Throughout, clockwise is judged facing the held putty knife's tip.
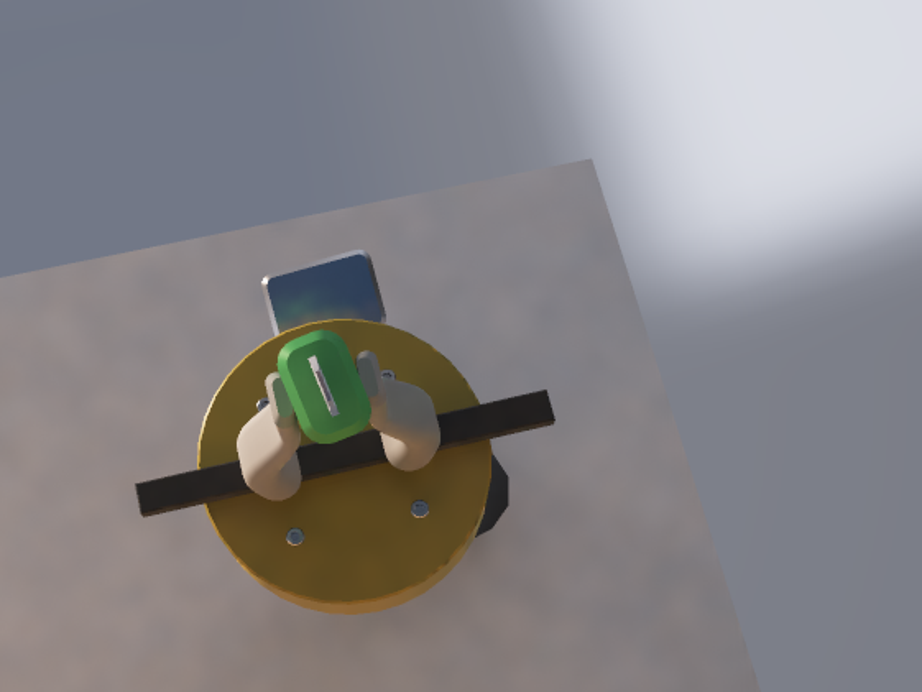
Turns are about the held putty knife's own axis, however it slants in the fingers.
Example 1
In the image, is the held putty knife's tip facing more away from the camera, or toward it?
Toward

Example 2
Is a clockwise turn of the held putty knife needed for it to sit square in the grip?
Yes
